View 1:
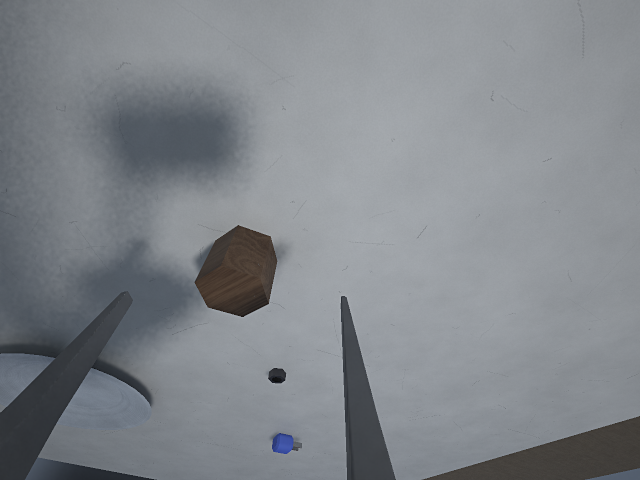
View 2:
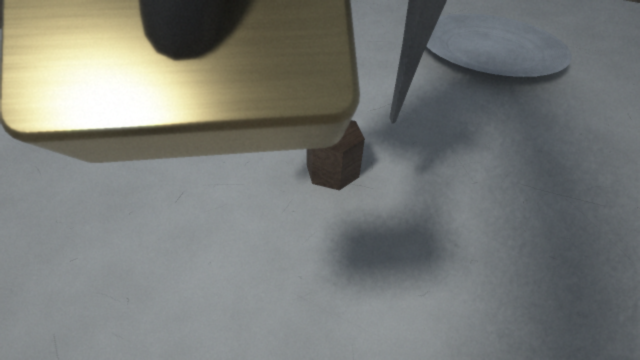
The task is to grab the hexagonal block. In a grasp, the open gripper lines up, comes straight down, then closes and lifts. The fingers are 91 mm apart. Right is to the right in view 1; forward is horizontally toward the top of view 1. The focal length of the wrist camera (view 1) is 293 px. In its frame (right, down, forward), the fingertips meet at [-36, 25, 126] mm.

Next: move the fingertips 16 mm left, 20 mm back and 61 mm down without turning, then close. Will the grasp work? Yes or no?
No

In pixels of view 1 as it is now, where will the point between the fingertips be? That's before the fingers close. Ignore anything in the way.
[240, 244]

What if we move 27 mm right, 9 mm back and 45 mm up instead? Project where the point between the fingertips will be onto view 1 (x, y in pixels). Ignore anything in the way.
[286, 424]

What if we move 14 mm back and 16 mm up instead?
[231, 349]

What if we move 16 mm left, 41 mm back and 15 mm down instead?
[225, 325]

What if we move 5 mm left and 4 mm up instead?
[221, 305]

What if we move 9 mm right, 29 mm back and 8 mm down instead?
[267, 324]

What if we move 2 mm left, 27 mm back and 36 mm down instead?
[255, 281]

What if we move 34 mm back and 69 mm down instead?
[268, 254]

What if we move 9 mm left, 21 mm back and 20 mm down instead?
[234, 294]
